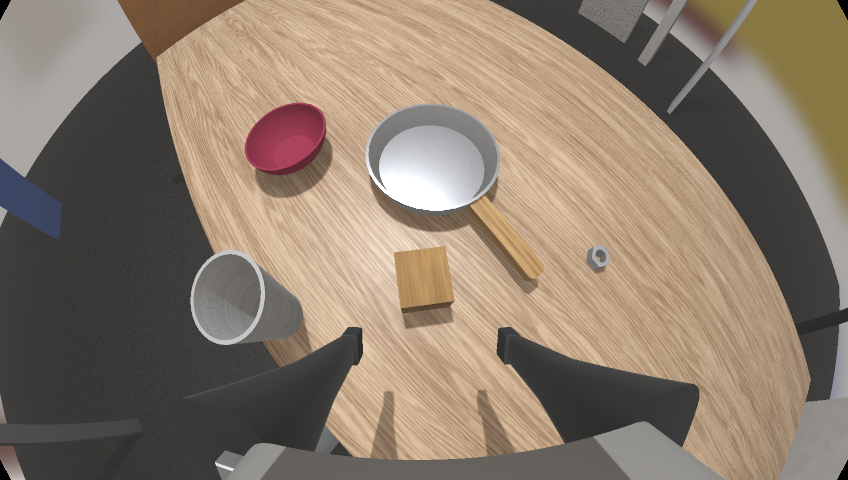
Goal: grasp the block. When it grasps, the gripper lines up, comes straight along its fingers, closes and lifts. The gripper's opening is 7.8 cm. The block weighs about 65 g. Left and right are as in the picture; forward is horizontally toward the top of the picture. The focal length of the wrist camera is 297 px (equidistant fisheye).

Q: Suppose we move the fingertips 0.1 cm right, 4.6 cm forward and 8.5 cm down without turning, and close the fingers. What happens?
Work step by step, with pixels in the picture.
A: Open fingertips: (381, 290) and (469, 291)
Their height above the table: 4.8 cm
Way in: clear.
Between the pads: nothing. They close 0.4 cm short of it.
Answer: The fingers miss it, and close on air.

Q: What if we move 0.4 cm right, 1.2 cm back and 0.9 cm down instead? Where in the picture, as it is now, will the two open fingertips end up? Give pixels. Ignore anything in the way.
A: (371, 360) and (500, 359)

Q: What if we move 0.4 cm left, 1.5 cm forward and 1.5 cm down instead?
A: (360, 318) and (483, 319)

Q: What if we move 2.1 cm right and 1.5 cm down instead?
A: (400, 343) and (521, 340)

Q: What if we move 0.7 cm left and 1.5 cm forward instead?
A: (352, 316) and (485, 317)

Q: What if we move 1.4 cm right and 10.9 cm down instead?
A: (396, 344) and (479, 343)

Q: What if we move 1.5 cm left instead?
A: (338, 340) and (473, 342)

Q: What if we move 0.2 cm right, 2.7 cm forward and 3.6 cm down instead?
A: (375, 305) and (484, 305)

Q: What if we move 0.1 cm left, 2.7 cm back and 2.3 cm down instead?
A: (366, 381) and (487, 381)
